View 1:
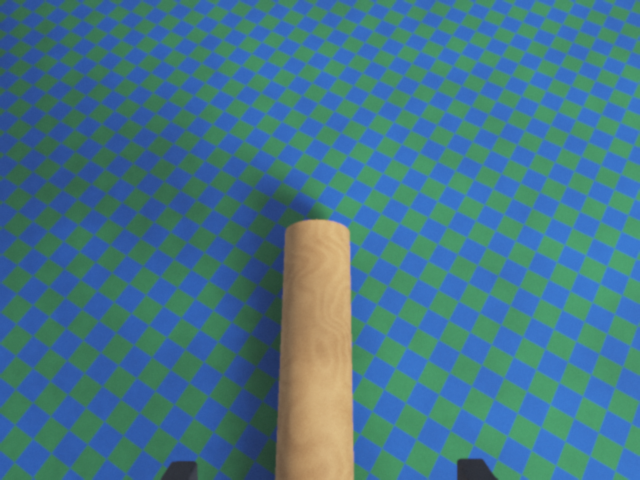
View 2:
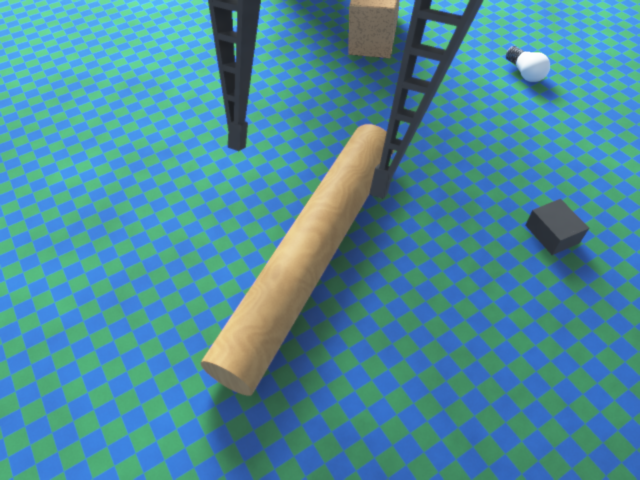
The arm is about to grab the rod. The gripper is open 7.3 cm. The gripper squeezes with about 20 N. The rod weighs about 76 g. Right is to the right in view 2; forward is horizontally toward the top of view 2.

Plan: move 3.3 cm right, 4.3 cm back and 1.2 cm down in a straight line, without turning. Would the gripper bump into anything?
No.
